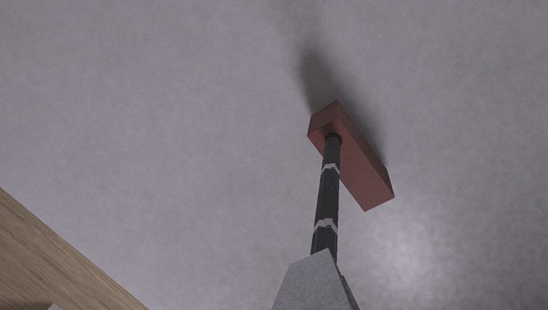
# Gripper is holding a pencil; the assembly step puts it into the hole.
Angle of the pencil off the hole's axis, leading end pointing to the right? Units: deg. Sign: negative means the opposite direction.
1

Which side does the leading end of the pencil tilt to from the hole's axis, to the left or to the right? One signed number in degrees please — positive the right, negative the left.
1

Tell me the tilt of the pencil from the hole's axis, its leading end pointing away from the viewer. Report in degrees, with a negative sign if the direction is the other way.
-1

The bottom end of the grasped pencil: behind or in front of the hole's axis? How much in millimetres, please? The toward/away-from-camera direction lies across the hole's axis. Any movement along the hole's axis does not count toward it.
Behind, 0.7 mm

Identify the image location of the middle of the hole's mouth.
(333, 140)

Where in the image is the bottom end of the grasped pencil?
(332, 142)

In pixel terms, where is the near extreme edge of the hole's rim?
(333, 133)

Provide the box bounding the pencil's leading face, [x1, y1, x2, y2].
[326, 137, 338, 148]

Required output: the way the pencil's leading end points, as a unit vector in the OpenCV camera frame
[0.19, -0.45, 0.87]

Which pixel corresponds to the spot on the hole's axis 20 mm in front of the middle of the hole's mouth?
(333, 153)

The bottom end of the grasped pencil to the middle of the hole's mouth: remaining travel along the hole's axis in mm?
2.0 mm

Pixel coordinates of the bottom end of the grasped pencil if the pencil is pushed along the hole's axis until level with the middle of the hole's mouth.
(332, 141)

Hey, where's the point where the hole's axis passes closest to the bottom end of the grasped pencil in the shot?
(333, 142)

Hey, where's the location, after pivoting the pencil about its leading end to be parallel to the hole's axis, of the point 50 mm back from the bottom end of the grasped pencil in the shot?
(331, 181)

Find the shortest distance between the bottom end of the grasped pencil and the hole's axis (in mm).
0.8 mm
